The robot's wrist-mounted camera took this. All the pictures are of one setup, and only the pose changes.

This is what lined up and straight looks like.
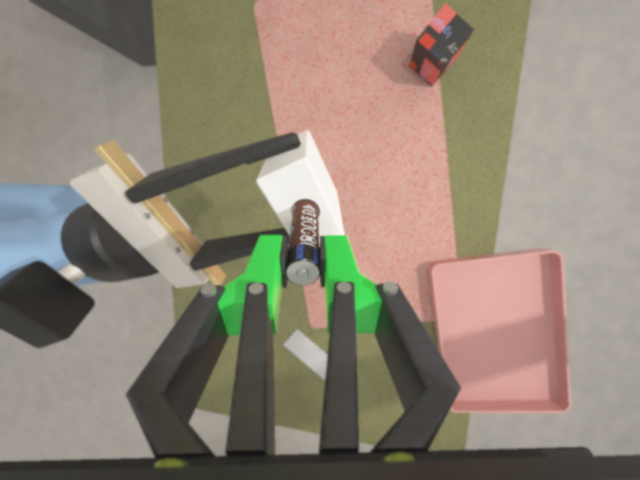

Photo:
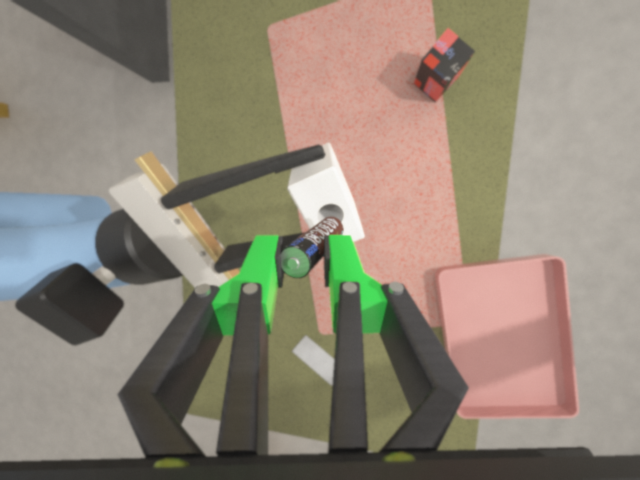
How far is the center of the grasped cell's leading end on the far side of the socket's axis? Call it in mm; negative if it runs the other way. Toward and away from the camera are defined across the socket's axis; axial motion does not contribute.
0.5

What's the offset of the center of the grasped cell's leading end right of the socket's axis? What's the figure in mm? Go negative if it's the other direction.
-0.2

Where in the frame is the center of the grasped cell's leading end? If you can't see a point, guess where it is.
(331, 228)

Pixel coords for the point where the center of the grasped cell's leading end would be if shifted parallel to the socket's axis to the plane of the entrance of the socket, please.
(330, 216)

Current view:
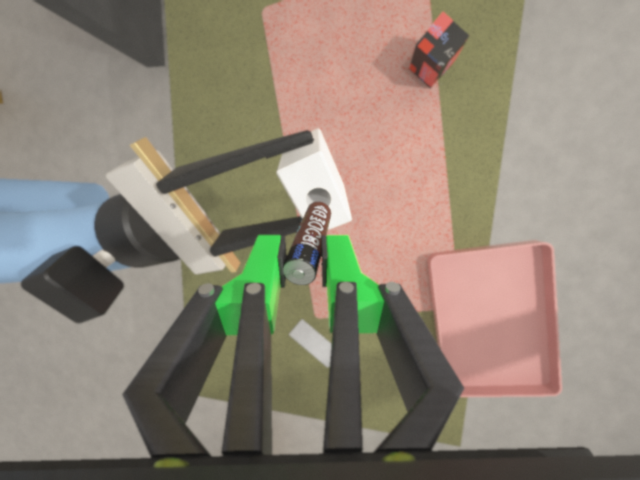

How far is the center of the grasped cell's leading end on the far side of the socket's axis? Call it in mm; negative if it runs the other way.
-3.9

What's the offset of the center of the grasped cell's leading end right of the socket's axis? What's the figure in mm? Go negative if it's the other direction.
0.0

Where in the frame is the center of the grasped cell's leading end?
(319, 212)

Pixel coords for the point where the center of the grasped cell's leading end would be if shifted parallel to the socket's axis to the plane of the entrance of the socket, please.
(318, 193)
